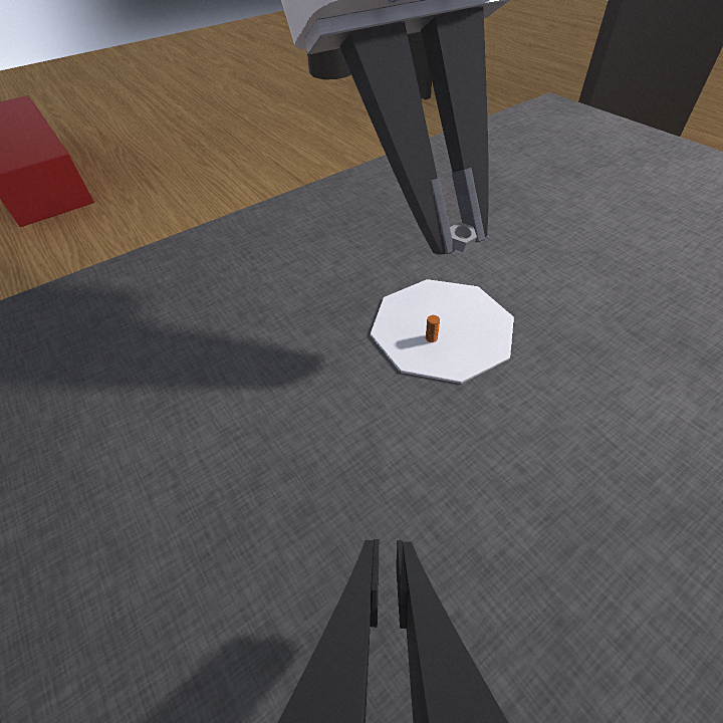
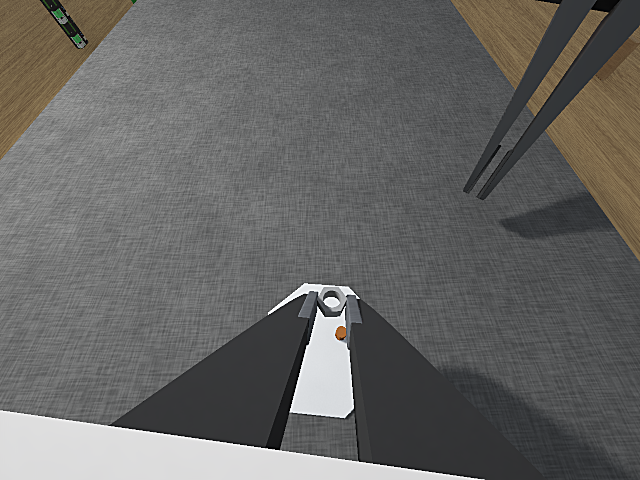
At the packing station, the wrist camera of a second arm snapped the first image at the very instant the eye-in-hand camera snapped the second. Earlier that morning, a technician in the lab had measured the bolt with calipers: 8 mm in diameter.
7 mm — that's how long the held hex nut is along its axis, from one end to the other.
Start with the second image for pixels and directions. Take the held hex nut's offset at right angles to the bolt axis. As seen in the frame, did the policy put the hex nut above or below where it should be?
Above
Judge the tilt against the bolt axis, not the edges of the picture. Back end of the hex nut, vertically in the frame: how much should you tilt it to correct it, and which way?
11.0°, down
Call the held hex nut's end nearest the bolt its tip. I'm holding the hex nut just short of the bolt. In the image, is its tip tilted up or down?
Down
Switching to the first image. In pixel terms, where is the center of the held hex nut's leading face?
[459, 242]
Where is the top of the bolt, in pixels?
[433, 319]
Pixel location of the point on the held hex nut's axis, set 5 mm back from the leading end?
[462, 234]
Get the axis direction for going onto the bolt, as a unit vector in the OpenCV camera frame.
[0.03, 0.65, 0.76]
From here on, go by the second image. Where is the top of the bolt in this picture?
[341, 331]
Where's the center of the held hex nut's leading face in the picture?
[331, 304]
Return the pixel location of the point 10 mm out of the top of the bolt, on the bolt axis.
[342, 329]
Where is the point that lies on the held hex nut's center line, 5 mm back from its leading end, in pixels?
[331, 300]
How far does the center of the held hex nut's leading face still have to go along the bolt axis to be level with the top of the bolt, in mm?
54.2 mm
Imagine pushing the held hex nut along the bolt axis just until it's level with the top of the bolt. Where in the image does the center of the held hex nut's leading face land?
[330, 323]
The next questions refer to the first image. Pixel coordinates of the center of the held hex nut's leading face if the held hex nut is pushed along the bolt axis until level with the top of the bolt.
[449, 318]
